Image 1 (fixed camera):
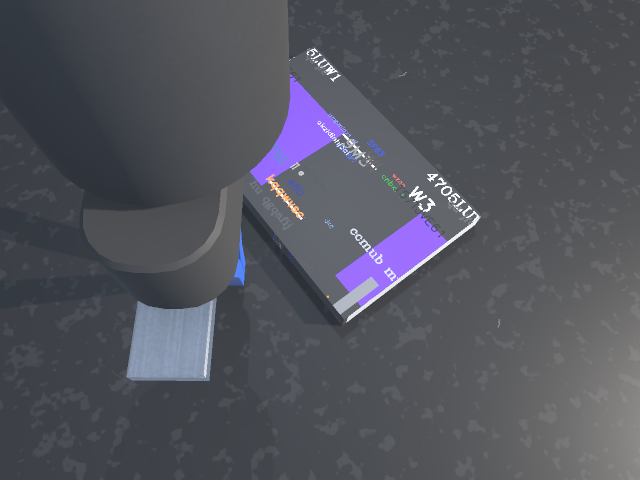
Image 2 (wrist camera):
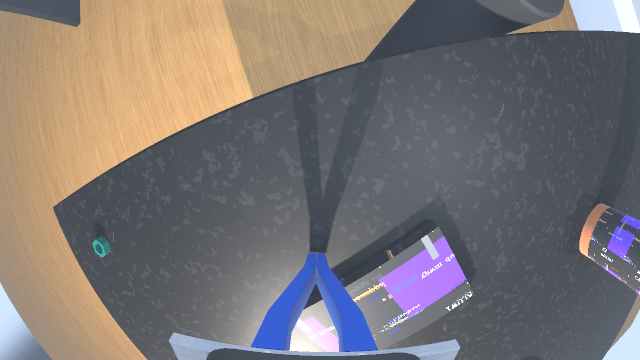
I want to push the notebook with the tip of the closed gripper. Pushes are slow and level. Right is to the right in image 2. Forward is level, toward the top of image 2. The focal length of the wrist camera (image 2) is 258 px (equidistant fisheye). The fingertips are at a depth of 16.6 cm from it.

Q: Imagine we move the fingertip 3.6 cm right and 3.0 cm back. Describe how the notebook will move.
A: It slides along with almost no turn.

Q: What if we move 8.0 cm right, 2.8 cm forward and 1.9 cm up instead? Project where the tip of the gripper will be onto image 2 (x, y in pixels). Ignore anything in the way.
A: [448, 233]

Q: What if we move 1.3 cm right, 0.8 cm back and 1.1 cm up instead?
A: [337, 281]

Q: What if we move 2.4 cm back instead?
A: [316, 289]

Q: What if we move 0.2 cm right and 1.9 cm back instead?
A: [319, 283]

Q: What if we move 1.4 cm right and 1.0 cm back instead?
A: [337, 273]
